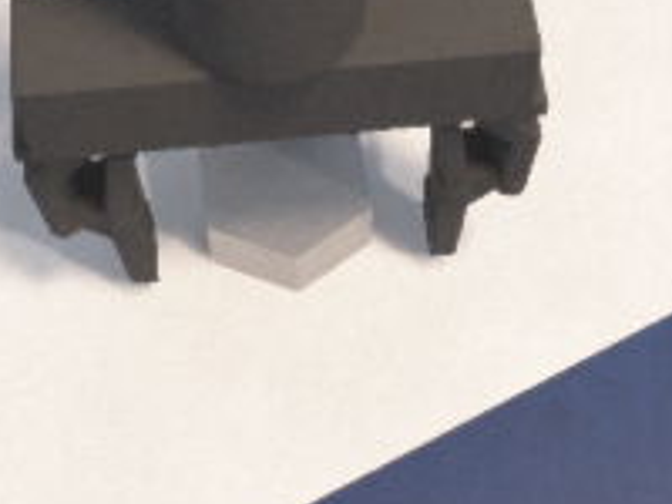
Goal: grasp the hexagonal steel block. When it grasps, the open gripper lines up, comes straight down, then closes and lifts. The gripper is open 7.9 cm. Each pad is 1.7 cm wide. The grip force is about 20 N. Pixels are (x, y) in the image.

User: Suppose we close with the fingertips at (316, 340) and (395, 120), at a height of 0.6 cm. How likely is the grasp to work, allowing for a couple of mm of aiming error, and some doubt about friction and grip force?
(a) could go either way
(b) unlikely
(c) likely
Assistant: a
